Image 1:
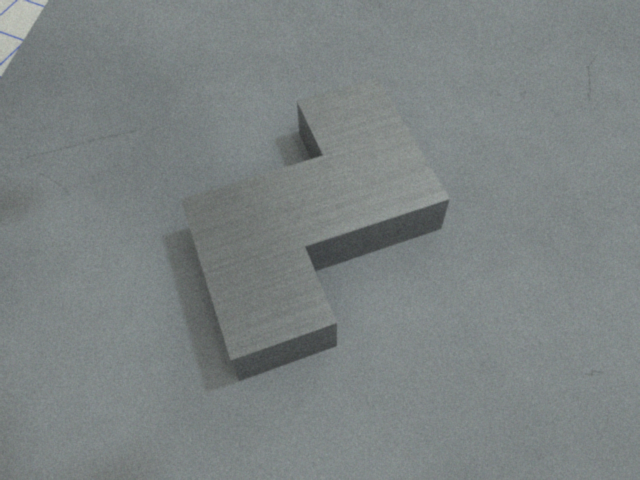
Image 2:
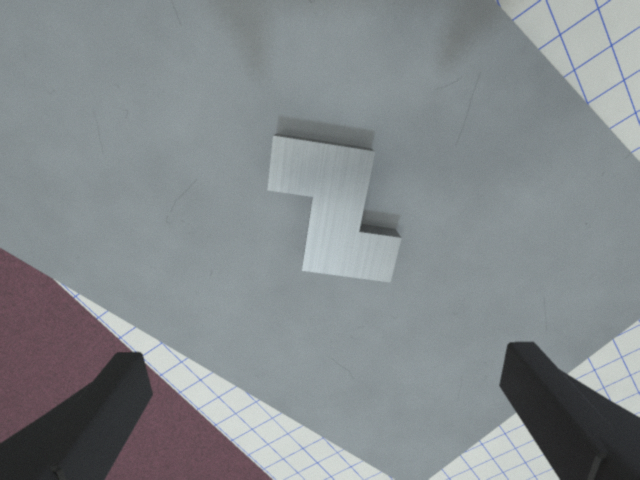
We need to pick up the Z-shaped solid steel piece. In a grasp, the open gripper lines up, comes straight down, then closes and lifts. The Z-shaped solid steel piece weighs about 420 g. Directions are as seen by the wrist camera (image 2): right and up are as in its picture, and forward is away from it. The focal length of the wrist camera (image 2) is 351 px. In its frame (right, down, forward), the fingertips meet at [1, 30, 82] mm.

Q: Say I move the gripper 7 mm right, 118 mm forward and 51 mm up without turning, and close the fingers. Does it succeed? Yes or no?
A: Yes

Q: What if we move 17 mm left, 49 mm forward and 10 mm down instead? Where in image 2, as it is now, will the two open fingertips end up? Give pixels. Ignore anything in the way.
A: [167, 350] and [387, 344]

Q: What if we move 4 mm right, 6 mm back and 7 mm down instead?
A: [152, 417] and [534, 408]
